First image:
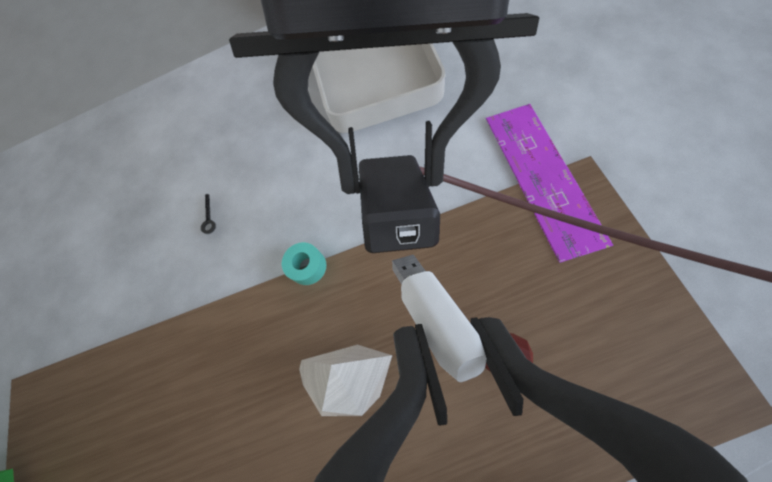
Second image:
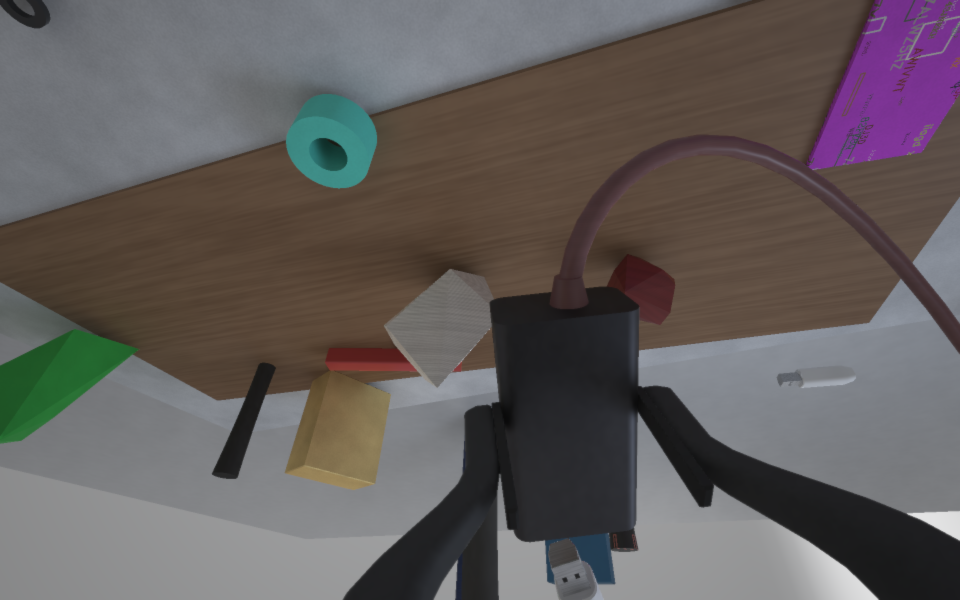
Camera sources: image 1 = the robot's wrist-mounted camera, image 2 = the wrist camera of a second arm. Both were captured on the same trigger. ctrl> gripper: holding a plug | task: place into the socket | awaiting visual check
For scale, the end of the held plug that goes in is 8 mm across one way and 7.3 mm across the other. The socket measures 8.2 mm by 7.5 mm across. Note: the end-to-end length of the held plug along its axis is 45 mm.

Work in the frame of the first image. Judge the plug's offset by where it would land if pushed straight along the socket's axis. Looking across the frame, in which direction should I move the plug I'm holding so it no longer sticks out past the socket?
To the right.

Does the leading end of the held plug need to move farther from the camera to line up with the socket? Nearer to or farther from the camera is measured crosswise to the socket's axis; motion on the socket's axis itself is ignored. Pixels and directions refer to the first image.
no

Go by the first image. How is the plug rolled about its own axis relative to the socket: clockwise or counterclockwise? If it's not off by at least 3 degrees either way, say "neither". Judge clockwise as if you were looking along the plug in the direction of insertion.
neither

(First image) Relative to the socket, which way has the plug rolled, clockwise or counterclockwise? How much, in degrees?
counterclockwise, 0.3 degrees
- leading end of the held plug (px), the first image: (402, 265)
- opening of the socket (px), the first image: (408, 234)
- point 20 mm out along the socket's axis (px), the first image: (416, 267)
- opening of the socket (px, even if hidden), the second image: (576, 512)
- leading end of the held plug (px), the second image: (561, 551)
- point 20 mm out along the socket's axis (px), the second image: (579, 570)
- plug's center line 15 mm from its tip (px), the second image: (577, 588)
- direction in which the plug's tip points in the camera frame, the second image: [-0.36, -0.88, -0.30]
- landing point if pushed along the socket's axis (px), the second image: (559, 507)
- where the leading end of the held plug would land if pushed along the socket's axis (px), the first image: (397, 240)

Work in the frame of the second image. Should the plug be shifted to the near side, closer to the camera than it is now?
Yes

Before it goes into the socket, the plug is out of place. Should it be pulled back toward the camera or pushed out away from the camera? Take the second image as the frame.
Pulled back

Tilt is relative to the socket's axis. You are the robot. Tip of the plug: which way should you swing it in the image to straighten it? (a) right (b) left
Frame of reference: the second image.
a
